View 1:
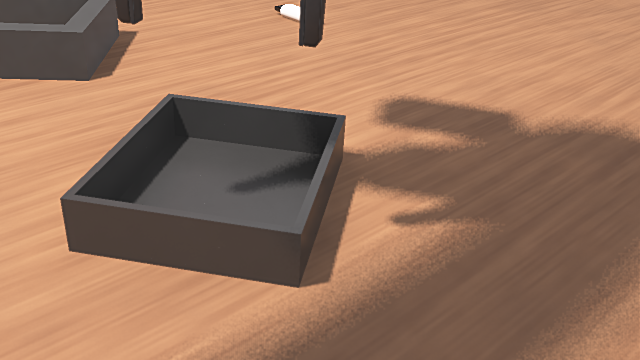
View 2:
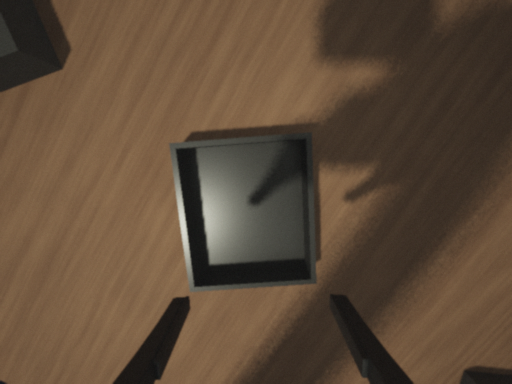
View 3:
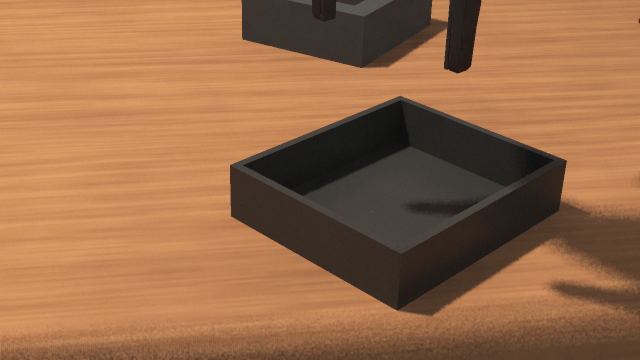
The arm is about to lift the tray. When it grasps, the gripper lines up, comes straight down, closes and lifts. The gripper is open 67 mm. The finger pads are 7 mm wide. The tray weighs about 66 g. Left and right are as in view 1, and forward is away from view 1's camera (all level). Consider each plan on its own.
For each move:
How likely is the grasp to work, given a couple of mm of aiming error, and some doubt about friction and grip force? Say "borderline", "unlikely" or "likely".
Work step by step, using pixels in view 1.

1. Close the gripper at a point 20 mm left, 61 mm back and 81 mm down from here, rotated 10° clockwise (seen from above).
Open fingertips: (76, 267) and (227, 320)
Their height above the table: 10 mm
Way in: clear.
Between the pads: nothing. They close 18 mm to the side of it.
Answer: unlikely

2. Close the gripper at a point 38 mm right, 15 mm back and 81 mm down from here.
Open fingertips: (234, 217) and (383, 244)
Their height above the table: 10 mm
Way in: clear.
The fingers overlap it by 17 mm from their tips.
Width at the pads: 3 mm
Once gripped, the pads press on it head-on.
Weight: about 66 g
Center of mass: (223, 184), 57 mm horizontally from the middle of where it's gripped
The pads can hold that.
Answer: likely

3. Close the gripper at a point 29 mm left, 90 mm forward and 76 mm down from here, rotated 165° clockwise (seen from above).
Open fingertips: (132, 112) and (251, 116)
Their height above the table: 15 mm
Way in: clear.
The fingers overlap it by 12 mm from their tips.
They only catch its edge, so the first finger pushes it aside.
Answer: unlikely

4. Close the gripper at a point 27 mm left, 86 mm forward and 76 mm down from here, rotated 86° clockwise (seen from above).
Open fingertips: (171, 143) and (211, 95)
Their height above the table: 15 mm
Way in: clear.
The fingers overlap it by 12 mm from their tips.
Width at the pads: 3 mm
Once gripped, the pads press on it head-on.
Weight: about 66 g
Center of mass: (223, 184), 66 mm horizontally from the middle of where it's gripped
The pads can hold that.
Answer: likely

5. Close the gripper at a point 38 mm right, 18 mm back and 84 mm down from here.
Open fingertips: (233, 226) and (383, 253)
Their height above the table: 7 mm
Way in: clear.
The fingers overlap it by 19 mm from their tips.
Width at the pads: 3 mm
Once gripped, the pads press on it head-on.
Weight: about 66 g
Center of mass: (223, 184), 59 mm horizontally from the middle of where it's gripped
The pads can hold that.
Answer: likely

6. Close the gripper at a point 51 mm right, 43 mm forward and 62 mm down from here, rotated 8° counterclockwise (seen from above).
Open fingertips: (269, 127) and (404, 139)
Their height above the table: 30 mm
Way in: clear.
Between the pads: nothing. They close 3 mm short of it.
Answer: unlikely

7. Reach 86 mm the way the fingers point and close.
Open fingertips: (155, 204) and (293, 230)
Their height above the table: 5 mm
Way in: a finger hits the tray at (308, 188).
Answer: unlikely

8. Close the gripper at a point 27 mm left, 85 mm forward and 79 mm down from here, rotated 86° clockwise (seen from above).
Open fingertips: (172, 148) and (212, 99)
Their height above the table: 12 mm
Way in: clear.
The fingers overlap it by 14 mm from their tips.
Width at the pads: 3 mm
Once gripped, the pads press on it head-on.
Weight: about 66 g
Center of mass: (223, 184), 66 mm horizontally from the middle of where it's gripped
The pads can hold that.
Answer: likely
